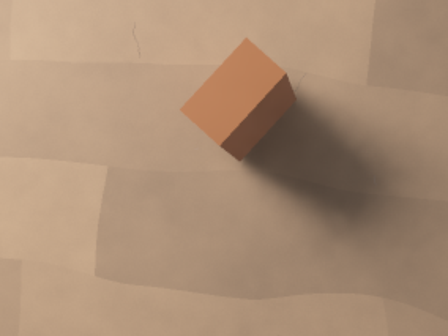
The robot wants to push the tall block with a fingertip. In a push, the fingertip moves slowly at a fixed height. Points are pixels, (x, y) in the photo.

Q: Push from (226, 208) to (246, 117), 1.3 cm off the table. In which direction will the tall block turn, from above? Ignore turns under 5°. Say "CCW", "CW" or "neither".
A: neither
